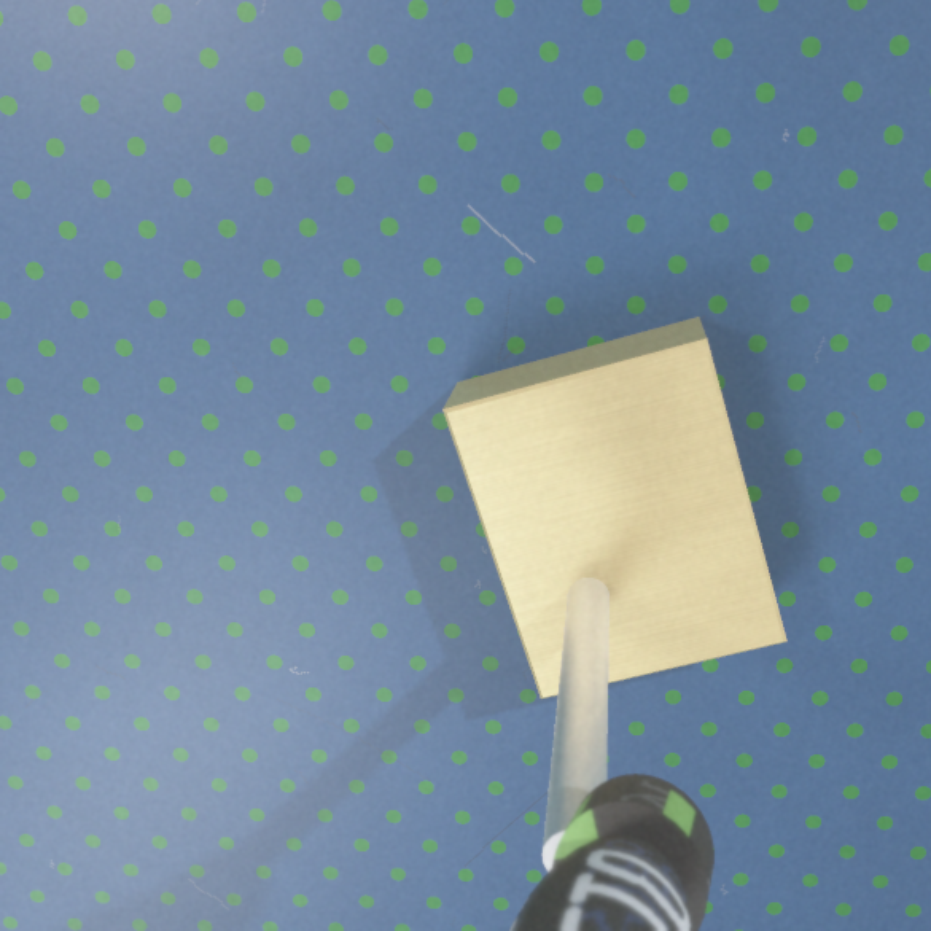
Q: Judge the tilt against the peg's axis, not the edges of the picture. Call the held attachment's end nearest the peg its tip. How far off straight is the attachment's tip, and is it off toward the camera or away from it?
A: 19°, away from the camera

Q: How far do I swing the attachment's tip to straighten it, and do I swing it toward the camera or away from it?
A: 19°, toward the camera

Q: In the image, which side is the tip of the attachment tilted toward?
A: Right

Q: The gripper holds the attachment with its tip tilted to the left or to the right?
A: The tip is tilted to the right.

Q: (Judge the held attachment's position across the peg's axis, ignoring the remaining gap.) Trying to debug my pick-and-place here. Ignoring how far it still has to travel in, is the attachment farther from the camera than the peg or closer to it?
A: Closer

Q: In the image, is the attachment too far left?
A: No
